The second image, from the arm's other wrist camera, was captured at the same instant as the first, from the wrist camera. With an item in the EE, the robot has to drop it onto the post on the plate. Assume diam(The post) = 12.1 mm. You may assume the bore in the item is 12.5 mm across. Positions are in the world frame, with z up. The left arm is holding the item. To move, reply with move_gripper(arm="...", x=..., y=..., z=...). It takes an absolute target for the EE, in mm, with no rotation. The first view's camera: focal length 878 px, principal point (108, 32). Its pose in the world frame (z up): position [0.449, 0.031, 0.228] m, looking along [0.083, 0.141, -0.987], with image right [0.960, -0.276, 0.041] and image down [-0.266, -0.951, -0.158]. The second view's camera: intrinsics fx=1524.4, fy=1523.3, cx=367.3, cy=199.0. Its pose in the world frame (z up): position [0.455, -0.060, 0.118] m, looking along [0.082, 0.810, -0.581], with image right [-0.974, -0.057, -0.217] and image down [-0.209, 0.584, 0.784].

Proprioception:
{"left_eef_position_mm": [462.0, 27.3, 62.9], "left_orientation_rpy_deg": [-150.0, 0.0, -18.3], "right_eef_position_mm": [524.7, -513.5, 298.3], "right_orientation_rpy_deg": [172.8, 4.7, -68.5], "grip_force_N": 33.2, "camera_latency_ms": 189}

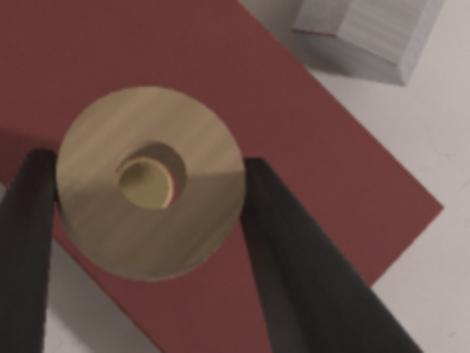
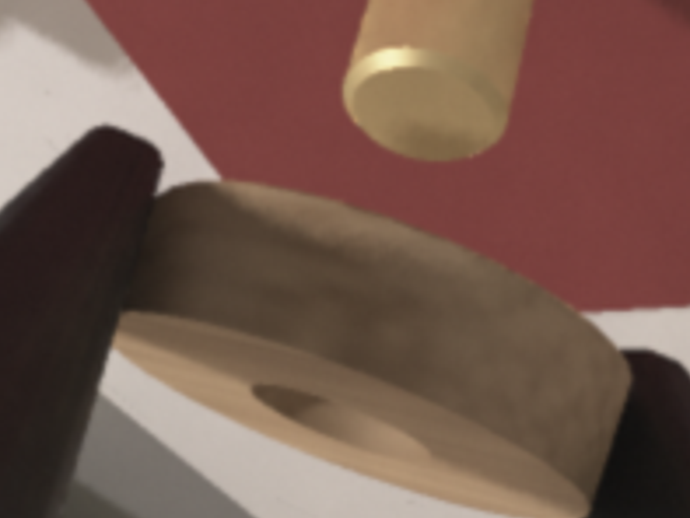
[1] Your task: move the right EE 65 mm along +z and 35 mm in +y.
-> move_gripper(arm="right", x=524.7, y=-478.5, z=363.3)

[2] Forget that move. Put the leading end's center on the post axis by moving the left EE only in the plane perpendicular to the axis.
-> move_gripper(arm="left", x=462.9, y=27.0, z=62.9)

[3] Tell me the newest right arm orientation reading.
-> [172.8, 4.7, -68.5]
